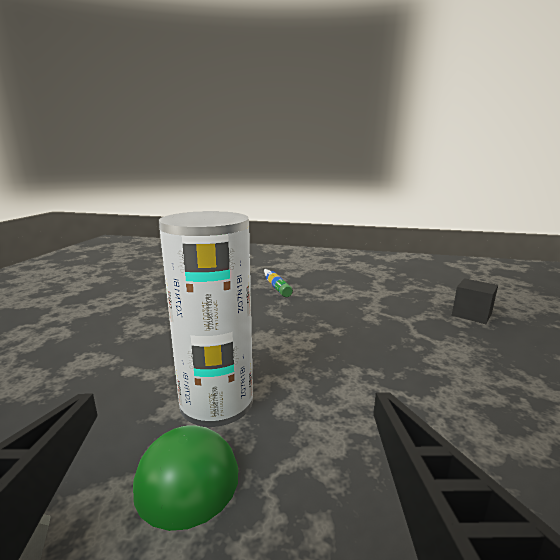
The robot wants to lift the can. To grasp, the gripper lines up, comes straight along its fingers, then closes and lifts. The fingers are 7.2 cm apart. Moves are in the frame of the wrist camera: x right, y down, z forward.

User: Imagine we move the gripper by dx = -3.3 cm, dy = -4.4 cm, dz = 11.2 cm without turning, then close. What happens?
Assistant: It slips out as the fingers close.

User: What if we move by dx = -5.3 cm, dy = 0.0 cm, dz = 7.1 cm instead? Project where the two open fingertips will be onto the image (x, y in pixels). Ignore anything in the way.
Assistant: (59, 350) and (217, 350)

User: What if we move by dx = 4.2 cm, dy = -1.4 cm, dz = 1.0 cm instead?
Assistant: (261, 343) and (512, 343)

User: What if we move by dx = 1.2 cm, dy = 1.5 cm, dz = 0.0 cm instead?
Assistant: (140, 462) and (418, 460)
